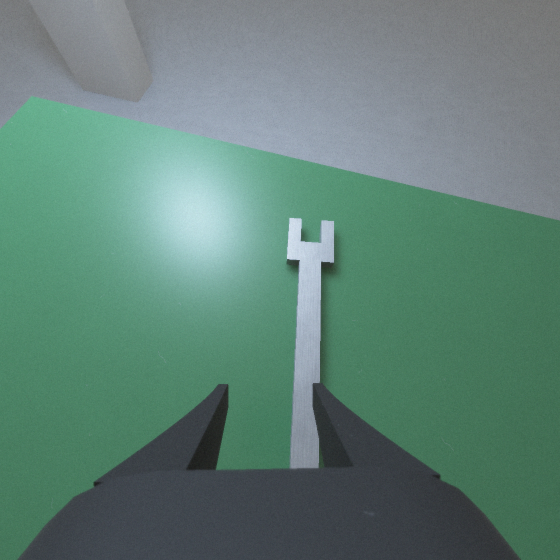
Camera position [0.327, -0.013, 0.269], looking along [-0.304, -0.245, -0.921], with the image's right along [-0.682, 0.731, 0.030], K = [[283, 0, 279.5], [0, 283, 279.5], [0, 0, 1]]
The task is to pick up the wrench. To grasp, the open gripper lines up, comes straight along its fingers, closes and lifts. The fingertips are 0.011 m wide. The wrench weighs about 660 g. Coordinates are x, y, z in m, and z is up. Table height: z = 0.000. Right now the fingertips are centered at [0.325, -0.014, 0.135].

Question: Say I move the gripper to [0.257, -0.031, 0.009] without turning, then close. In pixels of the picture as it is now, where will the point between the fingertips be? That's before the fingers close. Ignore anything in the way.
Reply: [308, 326]

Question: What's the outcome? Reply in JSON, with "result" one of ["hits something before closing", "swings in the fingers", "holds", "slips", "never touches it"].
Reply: {"result": "holds"}
